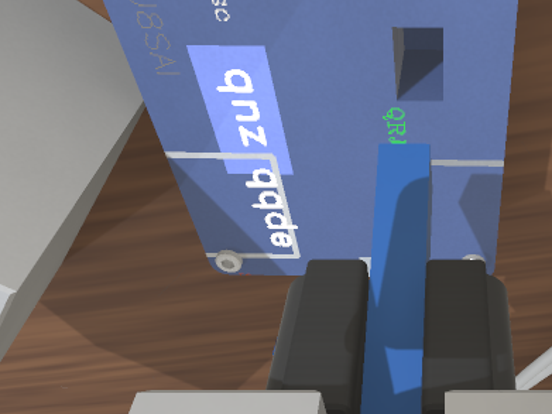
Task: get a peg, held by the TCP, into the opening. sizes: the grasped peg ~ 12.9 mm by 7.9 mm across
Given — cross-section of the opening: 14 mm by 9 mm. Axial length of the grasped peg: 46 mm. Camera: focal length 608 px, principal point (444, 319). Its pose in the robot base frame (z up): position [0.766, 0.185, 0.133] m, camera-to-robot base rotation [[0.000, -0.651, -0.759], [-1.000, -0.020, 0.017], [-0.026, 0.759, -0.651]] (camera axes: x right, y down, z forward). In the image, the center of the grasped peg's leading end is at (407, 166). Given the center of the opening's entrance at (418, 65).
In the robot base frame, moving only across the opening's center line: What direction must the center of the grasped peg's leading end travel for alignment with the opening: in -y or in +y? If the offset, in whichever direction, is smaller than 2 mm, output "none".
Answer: none
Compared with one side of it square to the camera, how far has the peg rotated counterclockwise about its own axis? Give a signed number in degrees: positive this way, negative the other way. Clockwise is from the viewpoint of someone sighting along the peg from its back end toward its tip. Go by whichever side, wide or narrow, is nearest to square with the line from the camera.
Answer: 5.5
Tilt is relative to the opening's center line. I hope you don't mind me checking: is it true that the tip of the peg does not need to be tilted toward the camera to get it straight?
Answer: Yes
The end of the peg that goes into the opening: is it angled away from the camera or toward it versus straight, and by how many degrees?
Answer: Toward the camera, 21.7°
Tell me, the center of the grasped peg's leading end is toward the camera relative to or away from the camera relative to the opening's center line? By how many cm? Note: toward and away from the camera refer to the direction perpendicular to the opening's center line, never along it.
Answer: away, 0.5 cm
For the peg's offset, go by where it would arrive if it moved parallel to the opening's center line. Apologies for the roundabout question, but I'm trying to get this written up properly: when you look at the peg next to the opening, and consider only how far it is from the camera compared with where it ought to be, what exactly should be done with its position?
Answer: Move it closer to the camera
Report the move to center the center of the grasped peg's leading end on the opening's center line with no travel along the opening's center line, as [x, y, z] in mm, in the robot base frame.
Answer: [4.5, -0.7, 0.0]
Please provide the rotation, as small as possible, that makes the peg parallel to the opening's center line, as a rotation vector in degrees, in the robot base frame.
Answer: [0, 22, 0]
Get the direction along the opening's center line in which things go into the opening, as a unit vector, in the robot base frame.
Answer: [0.00, 0.00, -1.00]
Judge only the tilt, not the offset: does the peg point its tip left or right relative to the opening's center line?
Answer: left
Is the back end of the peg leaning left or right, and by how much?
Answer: Right, 3.0°
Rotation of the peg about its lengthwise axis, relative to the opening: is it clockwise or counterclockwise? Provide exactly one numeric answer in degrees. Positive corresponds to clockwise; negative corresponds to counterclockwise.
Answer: 0.0
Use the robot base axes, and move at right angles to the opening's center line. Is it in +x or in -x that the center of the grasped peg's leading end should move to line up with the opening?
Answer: +x
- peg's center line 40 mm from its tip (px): (395, 410)
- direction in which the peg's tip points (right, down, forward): [0.02, -0.95, 0.32]
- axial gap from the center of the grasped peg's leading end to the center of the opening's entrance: 2.5 cm
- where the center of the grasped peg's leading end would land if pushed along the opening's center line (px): (416, 88)
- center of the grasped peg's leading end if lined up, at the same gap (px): (410, 143)
